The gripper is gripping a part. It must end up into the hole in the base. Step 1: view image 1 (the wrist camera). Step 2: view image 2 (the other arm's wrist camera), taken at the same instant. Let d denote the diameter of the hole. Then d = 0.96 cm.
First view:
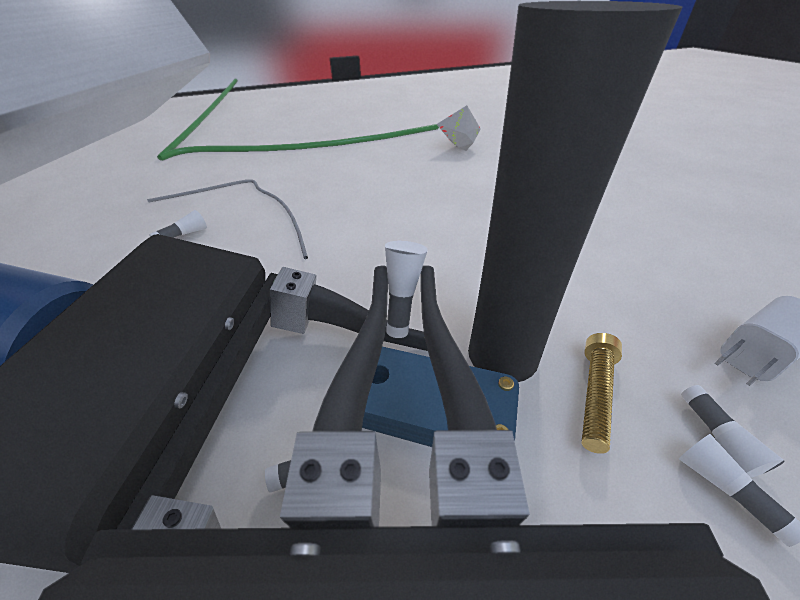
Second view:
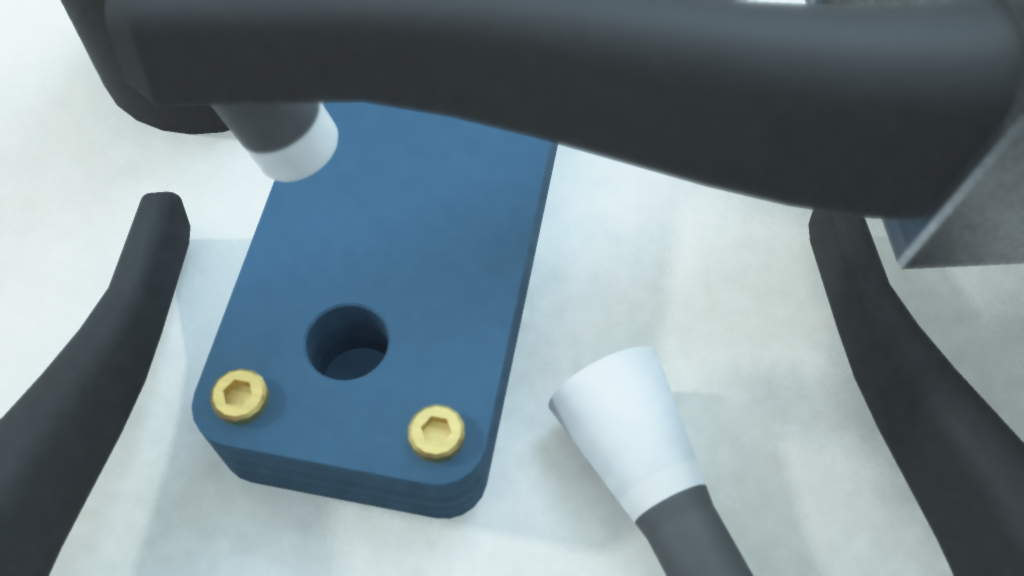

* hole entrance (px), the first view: (378, 374)
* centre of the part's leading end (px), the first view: (397, 332)
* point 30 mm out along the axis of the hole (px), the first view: (372, 325)
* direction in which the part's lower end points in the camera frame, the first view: [-0.11, 0.89, 0.44]
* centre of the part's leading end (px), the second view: (299, 149)
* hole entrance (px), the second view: (347, 341)
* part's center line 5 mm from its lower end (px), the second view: (275, 114)
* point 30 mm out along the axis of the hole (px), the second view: (299, 196)
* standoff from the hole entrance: 25 mm
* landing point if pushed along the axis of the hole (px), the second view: (338, 275)
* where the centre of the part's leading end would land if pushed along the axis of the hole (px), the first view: (398, 372)
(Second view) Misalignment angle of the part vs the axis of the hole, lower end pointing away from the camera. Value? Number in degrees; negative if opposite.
-11
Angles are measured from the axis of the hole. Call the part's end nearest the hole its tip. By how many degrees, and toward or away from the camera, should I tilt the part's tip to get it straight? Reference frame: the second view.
11 degrees, away from the camera.
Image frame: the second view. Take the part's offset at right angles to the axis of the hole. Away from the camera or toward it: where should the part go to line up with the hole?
Toward it
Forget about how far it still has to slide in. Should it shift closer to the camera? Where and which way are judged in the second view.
Yes
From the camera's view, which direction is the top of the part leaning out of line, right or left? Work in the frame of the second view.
Left
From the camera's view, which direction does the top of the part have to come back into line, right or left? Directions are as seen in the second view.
Right
